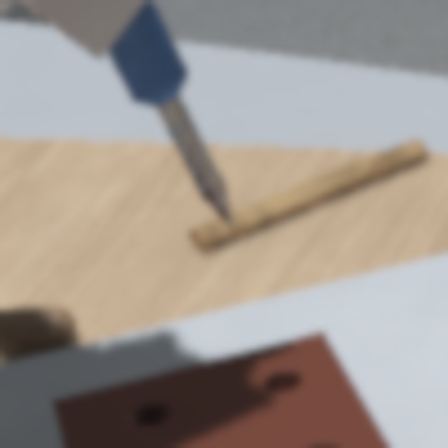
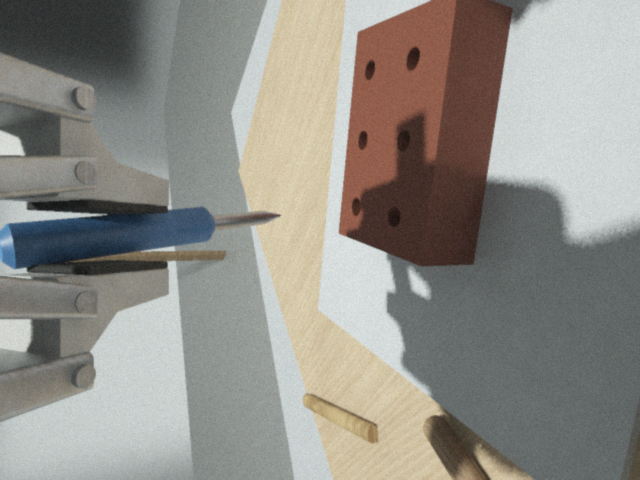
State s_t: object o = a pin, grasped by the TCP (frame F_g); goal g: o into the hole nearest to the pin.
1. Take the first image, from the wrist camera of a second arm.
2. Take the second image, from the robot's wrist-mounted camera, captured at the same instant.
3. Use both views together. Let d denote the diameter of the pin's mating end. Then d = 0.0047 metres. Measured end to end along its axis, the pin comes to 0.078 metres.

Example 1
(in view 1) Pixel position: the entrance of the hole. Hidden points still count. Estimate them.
(283, 380)

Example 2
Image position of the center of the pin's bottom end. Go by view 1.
(231, 224)

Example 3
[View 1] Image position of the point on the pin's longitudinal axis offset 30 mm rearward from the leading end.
(156, 79)

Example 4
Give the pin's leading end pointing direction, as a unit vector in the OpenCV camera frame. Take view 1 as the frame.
[0.38, 0.80, 0.47]

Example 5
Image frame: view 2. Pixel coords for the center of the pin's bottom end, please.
(280, 215)

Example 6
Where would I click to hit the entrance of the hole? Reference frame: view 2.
(355, 206)

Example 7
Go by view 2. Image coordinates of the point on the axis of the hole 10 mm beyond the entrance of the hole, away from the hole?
(332, 206)

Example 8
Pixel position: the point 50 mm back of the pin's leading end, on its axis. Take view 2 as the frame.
(130, 232)

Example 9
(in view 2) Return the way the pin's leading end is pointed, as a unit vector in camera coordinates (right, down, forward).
[0.74, -0.13, 0.66]

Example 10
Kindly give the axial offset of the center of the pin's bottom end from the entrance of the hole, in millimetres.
32.1 mm

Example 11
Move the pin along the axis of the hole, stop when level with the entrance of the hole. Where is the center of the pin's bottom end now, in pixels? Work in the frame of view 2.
(360, 217)

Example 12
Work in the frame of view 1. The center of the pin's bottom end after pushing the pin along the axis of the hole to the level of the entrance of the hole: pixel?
(256, 376)

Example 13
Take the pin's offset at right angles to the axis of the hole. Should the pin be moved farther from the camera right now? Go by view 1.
No

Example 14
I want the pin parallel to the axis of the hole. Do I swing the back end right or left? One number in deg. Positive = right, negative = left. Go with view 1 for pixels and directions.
16

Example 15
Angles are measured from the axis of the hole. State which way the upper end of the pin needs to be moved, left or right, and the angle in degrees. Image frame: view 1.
Right, 16 degrees

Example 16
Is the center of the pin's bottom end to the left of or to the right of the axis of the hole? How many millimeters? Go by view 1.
left, 4.7 mm

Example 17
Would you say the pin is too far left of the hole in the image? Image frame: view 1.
Yes

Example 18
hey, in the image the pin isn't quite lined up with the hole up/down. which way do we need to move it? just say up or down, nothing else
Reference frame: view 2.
up

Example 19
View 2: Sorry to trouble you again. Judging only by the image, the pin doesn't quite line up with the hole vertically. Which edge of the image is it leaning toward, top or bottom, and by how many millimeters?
Bottom, 3.9 mm
